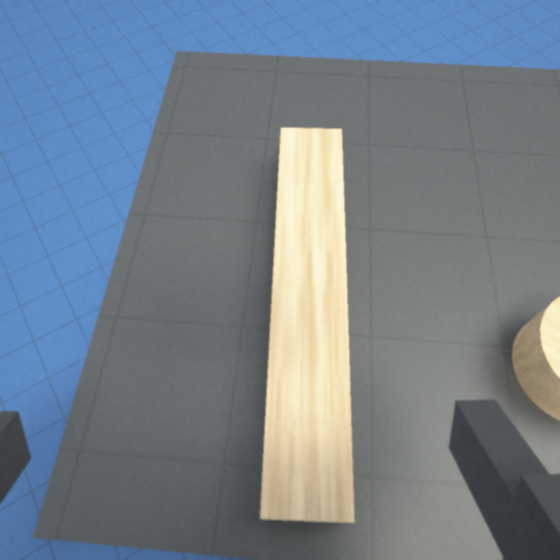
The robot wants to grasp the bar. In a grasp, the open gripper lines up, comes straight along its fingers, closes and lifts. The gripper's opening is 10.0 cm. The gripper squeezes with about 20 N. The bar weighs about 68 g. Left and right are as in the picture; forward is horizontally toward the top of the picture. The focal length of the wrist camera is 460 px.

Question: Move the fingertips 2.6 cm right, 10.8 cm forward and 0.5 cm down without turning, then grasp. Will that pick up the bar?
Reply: No.

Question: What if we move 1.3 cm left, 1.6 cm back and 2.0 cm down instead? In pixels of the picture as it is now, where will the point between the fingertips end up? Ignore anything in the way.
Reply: (192, 504)

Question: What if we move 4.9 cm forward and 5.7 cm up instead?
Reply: (223, 80)

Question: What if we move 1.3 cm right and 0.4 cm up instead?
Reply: (292, 423)

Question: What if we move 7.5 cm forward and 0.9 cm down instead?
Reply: (251, 199)
